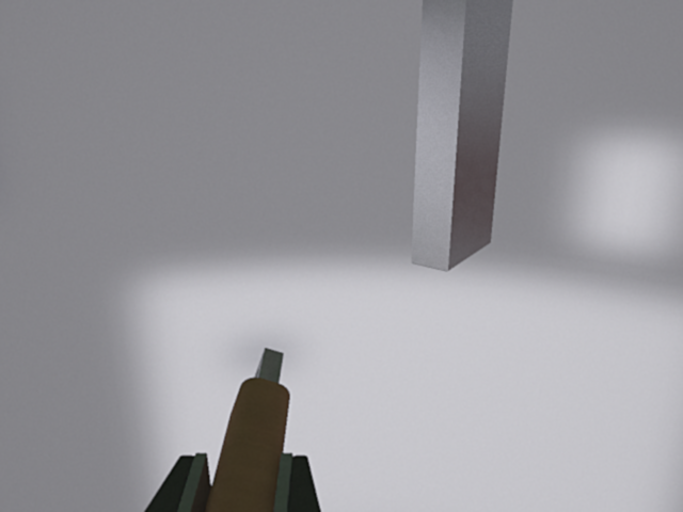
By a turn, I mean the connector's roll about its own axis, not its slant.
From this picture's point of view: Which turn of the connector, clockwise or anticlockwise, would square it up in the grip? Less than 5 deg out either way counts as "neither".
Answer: Anticlockwise

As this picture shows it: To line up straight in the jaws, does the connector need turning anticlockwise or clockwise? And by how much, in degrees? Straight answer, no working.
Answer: 20 deg anticlockwise

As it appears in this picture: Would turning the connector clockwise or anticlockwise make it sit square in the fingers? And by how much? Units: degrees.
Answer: 20 deg anticlockwise
